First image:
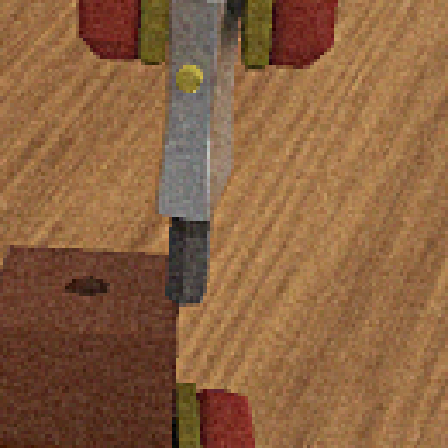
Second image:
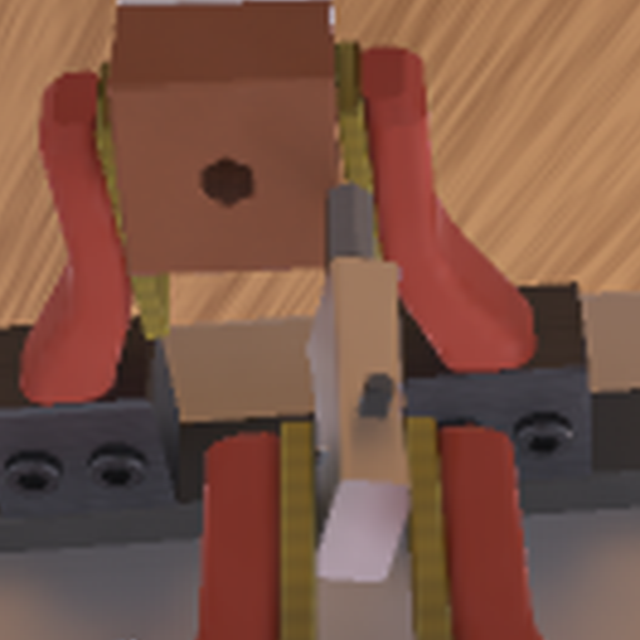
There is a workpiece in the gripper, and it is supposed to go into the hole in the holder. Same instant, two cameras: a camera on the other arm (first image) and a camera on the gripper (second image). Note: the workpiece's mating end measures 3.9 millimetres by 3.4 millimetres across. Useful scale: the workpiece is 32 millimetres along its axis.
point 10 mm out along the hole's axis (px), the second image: (224, 259)
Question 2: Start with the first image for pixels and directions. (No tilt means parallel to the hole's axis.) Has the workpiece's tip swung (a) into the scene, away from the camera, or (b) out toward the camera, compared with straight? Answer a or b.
a
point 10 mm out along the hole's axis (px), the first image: (90, 186)
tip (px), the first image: (186, 294)
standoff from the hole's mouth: 0.4 mm
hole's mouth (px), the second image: (227, 182)
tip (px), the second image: (347, 199)
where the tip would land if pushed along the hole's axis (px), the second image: (347, 196)
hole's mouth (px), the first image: (87, 286)
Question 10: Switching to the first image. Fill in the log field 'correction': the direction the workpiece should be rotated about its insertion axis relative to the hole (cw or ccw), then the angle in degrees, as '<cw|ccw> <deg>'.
ccw 12
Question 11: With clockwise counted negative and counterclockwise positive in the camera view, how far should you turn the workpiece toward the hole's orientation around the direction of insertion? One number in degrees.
+12°
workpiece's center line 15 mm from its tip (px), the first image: (196, 152)
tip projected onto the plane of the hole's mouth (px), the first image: (185, 299)
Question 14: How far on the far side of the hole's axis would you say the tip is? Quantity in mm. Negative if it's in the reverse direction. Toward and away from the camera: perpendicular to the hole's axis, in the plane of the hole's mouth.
-1.8
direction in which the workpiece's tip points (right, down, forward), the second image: [-0.03, -0.68, 0.74]
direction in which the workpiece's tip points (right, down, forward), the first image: [-0.02, 0.85, 0.52]
